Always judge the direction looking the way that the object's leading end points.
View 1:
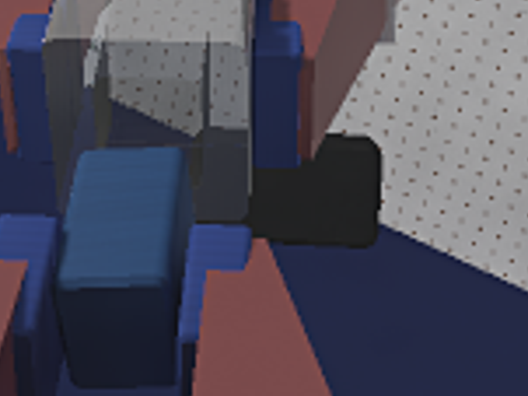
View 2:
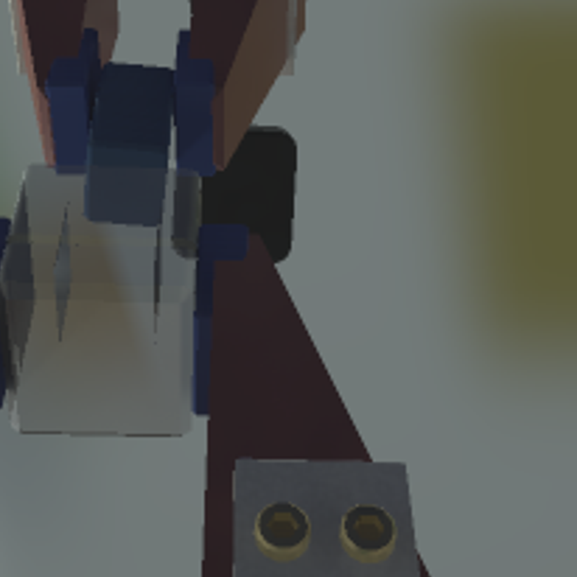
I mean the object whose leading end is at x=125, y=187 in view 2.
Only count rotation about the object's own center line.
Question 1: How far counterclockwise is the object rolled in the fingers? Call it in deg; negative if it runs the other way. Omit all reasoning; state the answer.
7

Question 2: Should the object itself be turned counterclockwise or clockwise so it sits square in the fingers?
Clockwise
